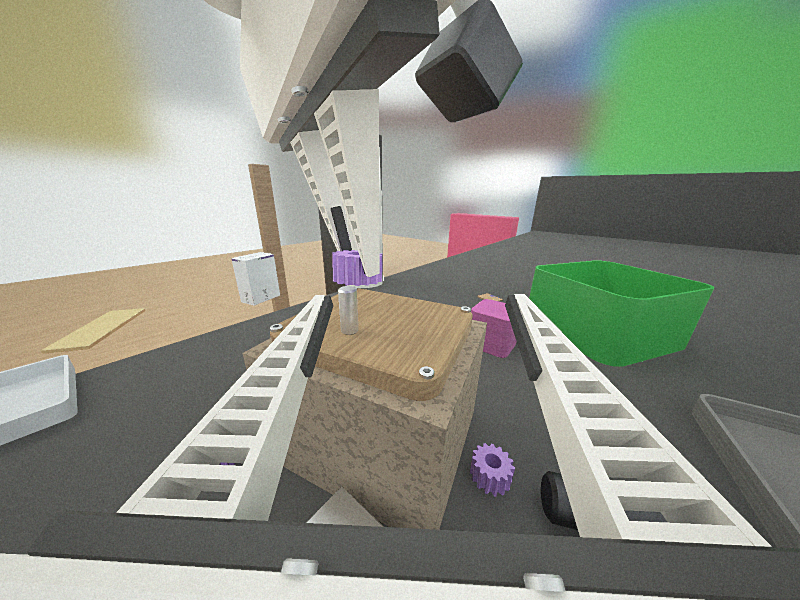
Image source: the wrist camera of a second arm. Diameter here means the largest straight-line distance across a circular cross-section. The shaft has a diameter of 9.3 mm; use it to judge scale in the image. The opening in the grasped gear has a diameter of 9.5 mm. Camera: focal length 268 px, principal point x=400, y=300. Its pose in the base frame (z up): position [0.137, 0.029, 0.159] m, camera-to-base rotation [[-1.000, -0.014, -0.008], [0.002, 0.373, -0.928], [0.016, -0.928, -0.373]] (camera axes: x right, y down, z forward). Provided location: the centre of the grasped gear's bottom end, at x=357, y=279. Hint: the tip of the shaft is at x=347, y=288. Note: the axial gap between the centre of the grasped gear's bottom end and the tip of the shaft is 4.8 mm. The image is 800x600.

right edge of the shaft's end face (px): x=355, y=288
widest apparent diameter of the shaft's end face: 15 px
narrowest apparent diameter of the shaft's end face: 5 px
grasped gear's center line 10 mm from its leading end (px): x=357, y=259
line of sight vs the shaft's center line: 70.8°
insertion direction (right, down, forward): [-0.02, 0.93, 0.37]
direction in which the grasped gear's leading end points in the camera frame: [-0.04, 0.95, 0.30]
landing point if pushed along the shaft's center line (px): x=358, y=289
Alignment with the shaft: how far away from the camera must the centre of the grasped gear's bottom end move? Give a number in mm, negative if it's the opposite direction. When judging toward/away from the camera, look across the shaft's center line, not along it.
2
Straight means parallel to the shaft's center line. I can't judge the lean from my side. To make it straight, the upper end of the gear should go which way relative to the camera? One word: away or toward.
toward
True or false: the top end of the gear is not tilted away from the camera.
False
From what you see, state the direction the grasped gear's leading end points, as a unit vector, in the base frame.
[0.03, 0.07, -1.00]
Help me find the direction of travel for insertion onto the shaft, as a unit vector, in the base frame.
[0.00, 0.00, -1.00]
